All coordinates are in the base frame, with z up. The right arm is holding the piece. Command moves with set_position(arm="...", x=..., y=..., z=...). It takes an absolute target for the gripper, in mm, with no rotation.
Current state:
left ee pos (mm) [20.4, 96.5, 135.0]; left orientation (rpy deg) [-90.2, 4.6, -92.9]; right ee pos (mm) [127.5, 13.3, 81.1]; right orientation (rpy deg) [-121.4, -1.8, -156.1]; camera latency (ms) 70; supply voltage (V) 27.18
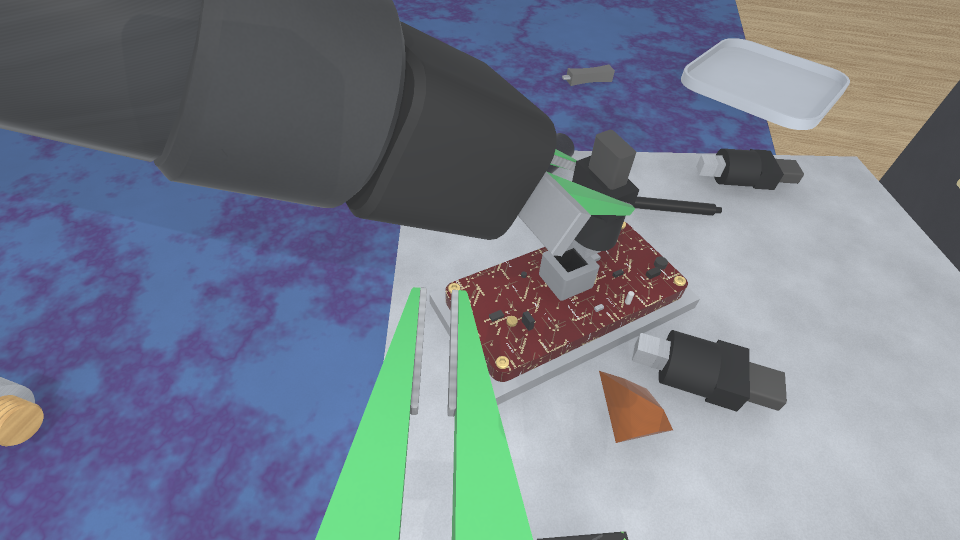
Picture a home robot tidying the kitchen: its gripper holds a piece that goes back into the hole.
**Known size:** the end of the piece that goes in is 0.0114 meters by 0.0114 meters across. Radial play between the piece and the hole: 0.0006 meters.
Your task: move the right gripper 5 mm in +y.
set_position(arm="right", x=127.5, y=18.3, z=81.1)
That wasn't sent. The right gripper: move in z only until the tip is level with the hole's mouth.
set_position(arm="right", x=127.5, y=13.3, z=80.0)
